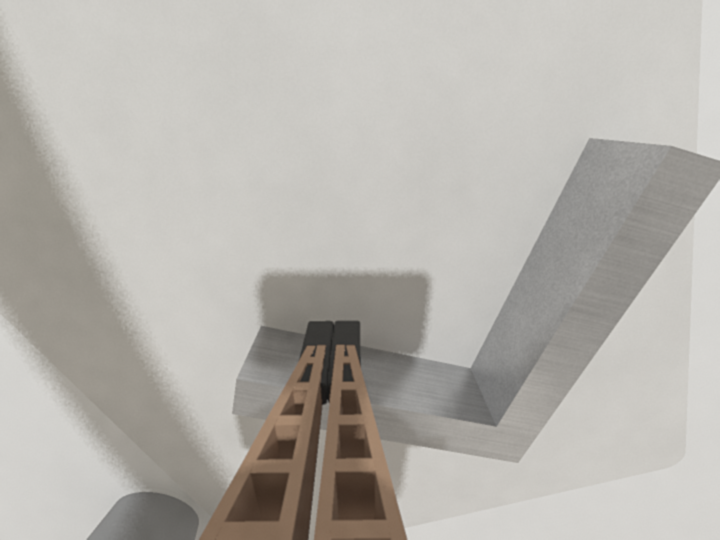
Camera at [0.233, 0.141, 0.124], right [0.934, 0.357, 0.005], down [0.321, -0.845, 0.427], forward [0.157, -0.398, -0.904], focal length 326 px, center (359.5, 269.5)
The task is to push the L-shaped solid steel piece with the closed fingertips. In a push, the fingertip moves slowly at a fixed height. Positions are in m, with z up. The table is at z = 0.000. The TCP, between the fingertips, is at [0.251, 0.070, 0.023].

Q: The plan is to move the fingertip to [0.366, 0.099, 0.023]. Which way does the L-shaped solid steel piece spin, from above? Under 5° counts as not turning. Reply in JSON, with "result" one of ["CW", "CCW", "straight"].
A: {"result": "CW"}
